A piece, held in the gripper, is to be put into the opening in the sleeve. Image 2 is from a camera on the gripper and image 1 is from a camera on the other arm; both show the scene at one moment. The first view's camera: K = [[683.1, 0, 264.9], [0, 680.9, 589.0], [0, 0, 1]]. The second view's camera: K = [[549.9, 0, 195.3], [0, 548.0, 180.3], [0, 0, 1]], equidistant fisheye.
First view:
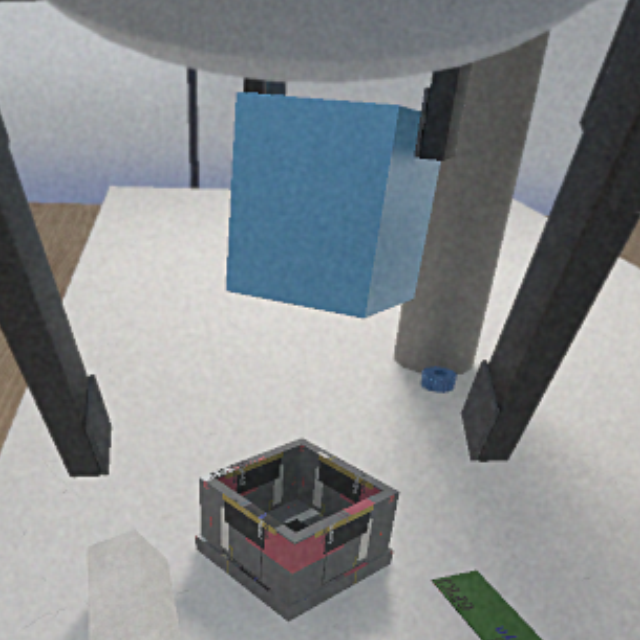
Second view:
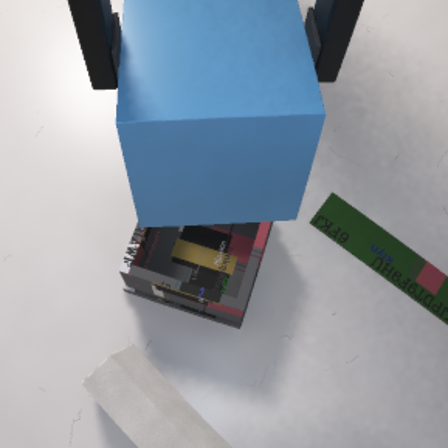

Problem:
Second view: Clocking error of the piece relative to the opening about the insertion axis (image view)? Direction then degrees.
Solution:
CCW 21 deg
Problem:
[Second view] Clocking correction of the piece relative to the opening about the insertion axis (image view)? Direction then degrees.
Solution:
CW 21 deg
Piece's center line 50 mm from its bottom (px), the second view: [214, 73]
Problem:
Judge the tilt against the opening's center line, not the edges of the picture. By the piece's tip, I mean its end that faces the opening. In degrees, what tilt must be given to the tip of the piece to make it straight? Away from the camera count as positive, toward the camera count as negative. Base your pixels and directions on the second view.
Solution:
+7°
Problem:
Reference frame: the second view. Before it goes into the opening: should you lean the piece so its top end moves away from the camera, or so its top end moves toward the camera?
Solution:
toward
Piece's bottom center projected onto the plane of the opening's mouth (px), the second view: [209, 234]
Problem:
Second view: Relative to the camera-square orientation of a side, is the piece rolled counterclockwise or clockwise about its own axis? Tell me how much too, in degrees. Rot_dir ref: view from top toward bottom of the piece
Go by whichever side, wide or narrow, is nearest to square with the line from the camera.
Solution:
Counterclockwise, 4°
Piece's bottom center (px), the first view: [323, 295]
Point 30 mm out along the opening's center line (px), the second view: [201, 212]
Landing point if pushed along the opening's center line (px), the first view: [305, 488]
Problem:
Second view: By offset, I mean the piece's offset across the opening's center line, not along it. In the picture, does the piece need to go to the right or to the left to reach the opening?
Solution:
It needs to go to the left.
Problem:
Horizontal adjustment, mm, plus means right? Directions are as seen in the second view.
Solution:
-4.8 mm
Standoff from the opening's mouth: 91.7 mm
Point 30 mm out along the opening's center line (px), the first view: [303, 429]
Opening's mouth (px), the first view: [298, 484]
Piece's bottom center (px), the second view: [213, 159]
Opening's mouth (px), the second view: [201, 232]
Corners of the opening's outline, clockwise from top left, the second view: [168, 170], [267, 200], [236, 298], [131, 264]
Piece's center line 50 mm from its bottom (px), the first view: [342, 151]
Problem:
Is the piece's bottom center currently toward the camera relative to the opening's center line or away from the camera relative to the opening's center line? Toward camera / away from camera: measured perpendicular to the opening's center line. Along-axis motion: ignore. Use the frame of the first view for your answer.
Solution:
Toward
